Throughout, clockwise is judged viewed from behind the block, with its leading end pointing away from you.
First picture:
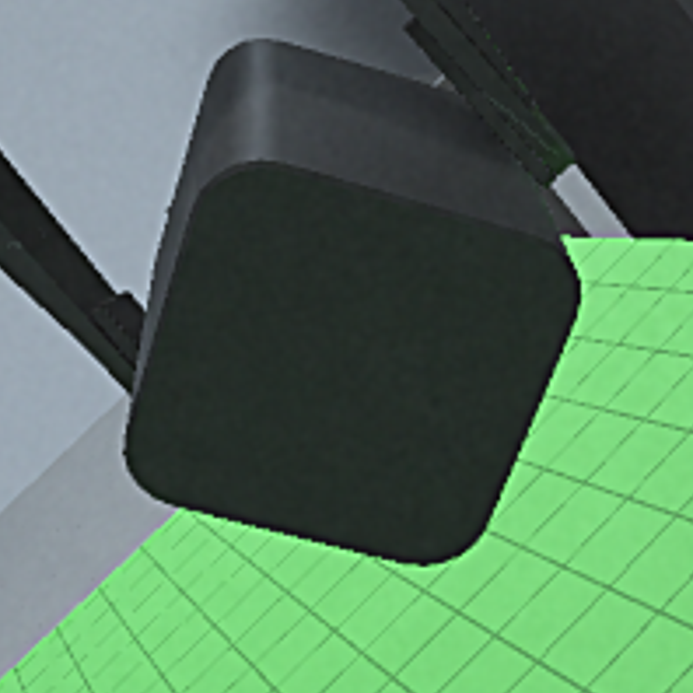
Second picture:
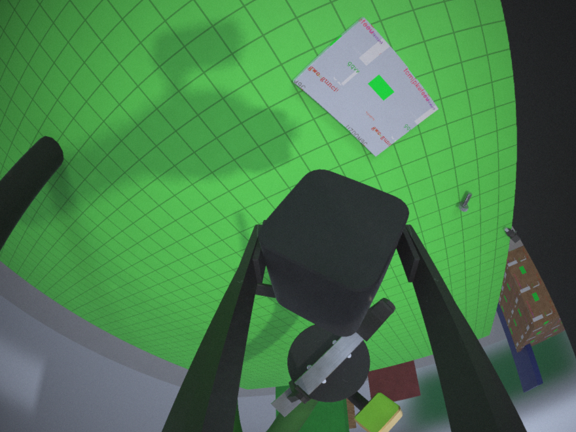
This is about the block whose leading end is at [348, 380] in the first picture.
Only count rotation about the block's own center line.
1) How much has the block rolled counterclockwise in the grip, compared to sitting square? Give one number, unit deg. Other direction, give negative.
-30
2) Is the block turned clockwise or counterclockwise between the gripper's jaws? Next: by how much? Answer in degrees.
clockwise, 30 degrees
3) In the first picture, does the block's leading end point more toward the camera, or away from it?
toward
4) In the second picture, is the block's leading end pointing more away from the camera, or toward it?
away
